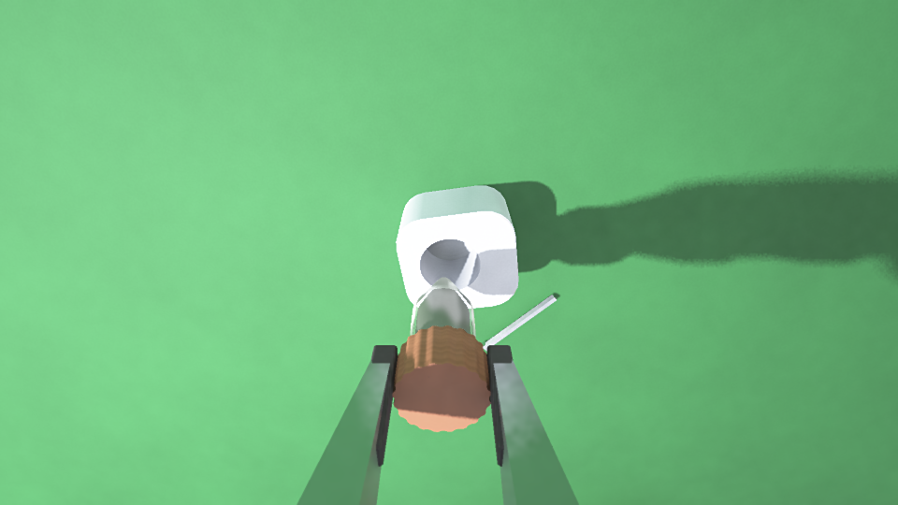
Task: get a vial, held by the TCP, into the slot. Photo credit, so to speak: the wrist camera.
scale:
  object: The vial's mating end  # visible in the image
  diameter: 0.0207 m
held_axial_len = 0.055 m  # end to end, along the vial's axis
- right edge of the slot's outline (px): [480, 266]
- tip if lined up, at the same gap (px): [450, 274]
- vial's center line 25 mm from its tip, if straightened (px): [443, 325]
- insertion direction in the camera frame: [0.00, -0.49, 0.87]
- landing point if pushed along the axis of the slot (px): [444, 274]
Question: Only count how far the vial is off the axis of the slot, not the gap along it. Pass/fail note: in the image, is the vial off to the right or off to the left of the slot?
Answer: Off to the left
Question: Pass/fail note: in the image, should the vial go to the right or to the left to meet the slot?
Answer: To the right
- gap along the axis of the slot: 6.0 mm
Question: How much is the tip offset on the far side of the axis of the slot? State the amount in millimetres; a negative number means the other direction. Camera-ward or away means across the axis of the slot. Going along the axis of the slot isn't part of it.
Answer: 3.9
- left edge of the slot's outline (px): [419, 265]
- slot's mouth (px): [450, 266]
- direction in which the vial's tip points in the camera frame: [0.00, -0.49, 0.87]
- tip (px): [443, 283]
